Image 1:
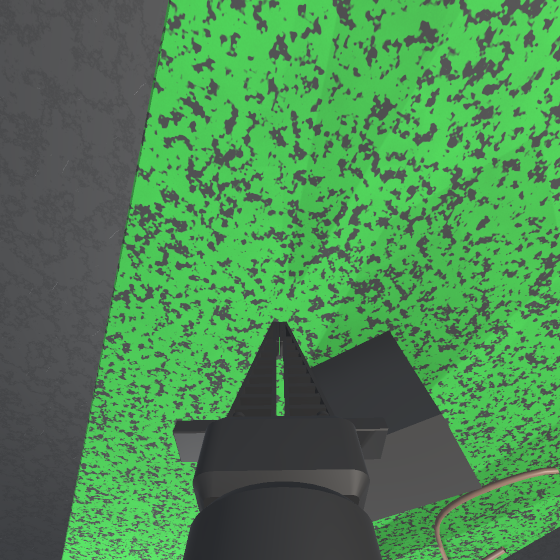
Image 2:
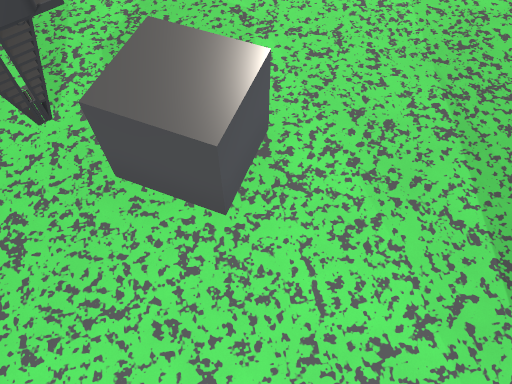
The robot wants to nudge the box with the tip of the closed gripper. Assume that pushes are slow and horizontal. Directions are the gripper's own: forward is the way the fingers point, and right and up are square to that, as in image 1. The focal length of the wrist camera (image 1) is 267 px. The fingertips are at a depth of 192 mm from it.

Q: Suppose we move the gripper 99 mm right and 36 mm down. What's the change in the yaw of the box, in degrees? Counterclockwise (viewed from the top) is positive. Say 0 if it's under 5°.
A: -30
